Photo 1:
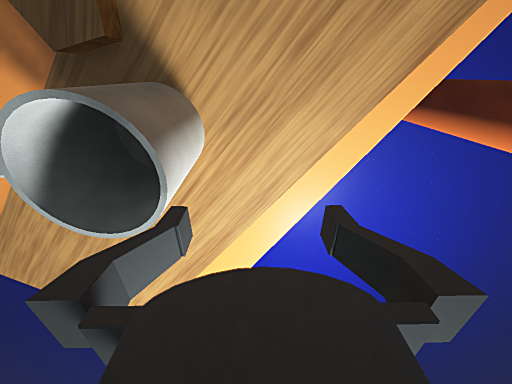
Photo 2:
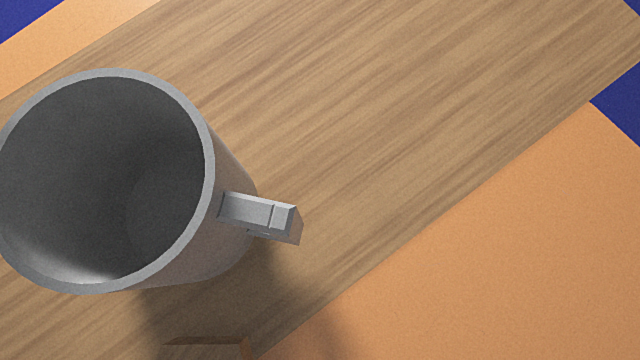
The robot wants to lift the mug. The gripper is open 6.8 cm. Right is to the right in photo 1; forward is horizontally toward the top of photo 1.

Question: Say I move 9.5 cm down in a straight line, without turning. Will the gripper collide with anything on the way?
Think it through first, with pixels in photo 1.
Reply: Path of the gripper's tip: (256, 220) to (254, 157)
Height above the table: 10.9 cm to 1.4 cm
After 3.1 cm, a finger hits the mug at (166, 195).
Answer: Yes.
